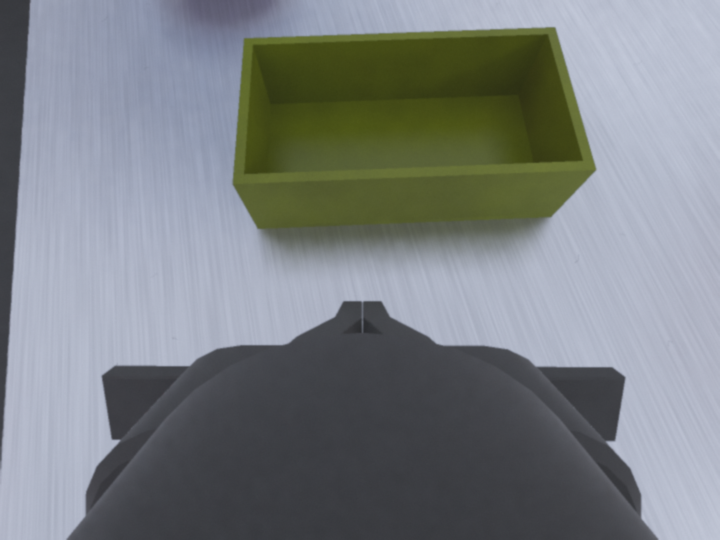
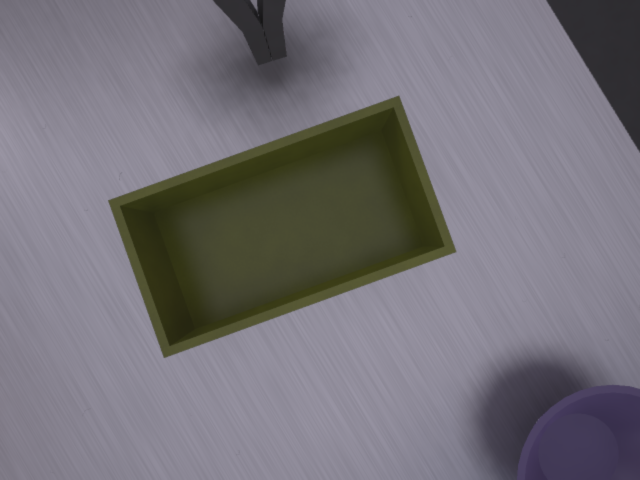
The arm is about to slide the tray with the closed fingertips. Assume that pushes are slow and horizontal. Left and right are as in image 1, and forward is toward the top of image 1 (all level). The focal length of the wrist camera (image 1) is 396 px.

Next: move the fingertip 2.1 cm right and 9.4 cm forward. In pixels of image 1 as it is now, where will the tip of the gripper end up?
(408, 118)

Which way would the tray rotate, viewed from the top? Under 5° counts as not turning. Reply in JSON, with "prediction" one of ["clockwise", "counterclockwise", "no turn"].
{"prediction": "no turn"}
